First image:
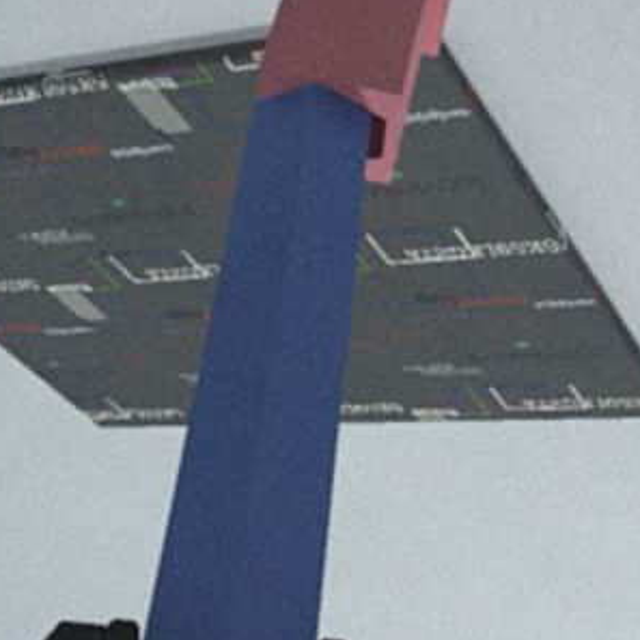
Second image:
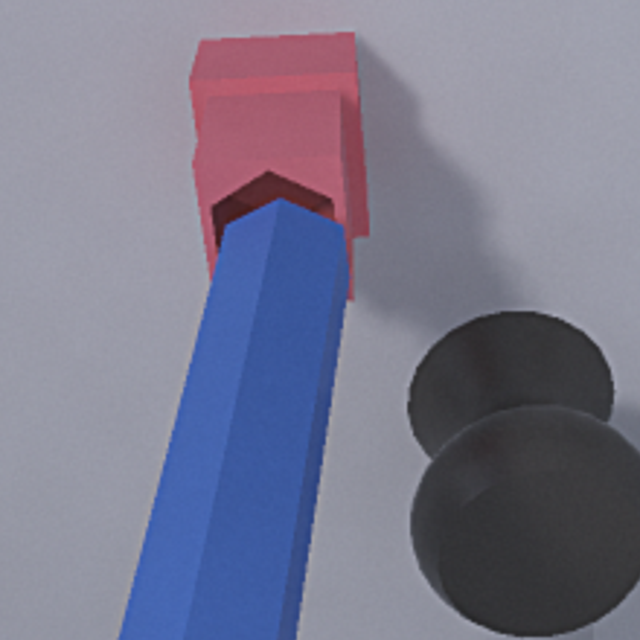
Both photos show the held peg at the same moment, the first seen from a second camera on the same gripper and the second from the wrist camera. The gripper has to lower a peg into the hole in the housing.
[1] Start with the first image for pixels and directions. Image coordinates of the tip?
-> (311, 132)

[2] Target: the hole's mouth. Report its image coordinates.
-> (326, 127)

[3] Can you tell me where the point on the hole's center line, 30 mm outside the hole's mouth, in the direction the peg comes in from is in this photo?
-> (253, 385)

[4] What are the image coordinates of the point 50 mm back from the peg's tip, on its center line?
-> (243, 571)

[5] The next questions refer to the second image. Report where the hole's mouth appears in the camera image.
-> (276, 234)

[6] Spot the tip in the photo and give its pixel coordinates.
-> (289, 251)

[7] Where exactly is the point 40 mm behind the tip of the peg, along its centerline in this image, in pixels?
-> (229, 544)

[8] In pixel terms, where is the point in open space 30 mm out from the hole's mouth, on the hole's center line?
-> (262, 377)

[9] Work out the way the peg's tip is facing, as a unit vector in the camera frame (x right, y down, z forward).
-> [0.00, -0.70, 0.71]

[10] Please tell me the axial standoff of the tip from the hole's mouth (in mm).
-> 1.8 mm

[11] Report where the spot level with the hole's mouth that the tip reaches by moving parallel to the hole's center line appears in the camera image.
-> (289, 244)

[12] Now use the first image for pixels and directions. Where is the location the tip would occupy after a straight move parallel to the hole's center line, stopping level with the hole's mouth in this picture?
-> (315, 118)

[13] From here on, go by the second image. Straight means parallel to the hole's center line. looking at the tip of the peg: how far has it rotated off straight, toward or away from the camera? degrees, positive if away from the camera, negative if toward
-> -14°

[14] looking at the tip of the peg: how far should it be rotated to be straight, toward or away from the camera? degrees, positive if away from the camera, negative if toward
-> +14°

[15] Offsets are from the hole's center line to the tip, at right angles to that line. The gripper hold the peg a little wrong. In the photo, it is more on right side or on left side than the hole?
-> Right side

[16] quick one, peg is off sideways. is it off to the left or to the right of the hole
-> to the right

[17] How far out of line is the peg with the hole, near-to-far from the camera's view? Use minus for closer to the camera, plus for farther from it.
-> +1.0 mm

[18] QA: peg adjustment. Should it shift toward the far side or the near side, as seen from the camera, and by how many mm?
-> Near side, 1.0 mm

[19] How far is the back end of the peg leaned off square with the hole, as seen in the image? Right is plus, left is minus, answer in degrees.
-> -5°

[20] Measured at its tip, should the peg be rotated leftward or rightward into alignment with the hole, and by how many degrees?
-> Leftward, 5°

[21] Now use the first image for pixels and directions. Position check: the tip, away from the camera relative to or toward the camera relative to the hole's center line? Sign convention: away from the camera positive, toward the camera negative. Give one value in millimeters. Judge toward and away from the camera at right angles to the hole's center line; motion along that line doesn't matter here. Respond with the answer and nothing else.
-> -1.1

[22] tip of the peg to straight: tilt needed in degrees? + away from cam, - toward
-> -14°
